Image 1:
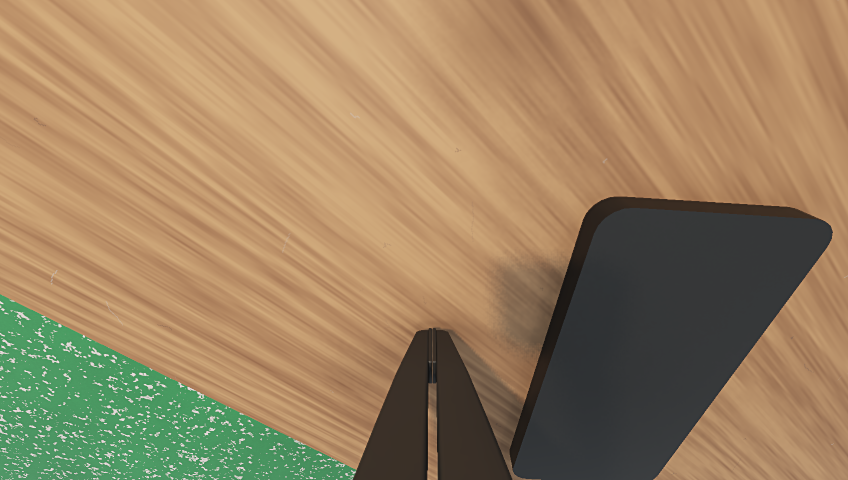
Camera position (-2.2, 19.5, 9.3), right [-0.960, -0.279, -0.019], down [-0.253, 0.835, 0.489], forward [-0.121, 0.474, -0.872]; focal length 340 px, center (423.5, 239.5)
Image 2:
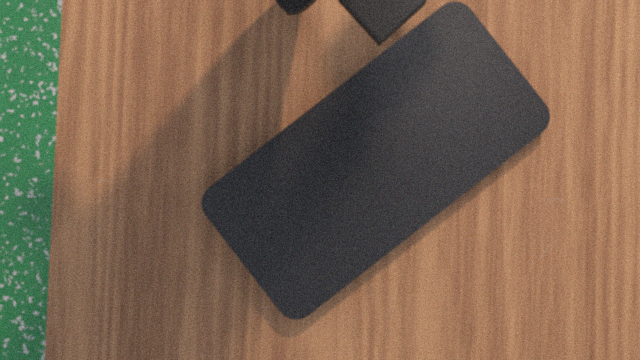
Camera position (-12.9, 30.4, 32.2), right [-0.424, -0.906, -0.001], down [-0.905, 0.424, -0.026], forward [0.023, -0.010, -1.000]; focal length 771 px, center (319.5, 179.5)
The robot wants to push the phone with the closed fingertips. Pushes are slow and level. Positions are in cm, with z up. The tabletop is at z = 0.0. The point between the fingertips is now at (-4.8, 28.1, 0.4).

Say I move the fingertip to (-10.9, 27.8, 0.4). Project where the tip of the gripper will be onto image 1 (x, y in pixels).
(590, 368)

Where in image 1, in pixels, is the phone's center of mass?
(627, 374)

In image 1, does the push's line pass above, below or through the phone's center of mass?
Through it

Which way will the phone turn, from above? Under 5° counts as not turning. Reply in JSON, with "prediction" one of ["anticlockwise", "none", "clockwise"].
{"prediction": "none"}

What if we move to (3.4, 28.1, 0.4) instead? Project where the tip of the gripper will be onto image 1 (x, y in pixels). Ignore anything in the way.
(191, 282)
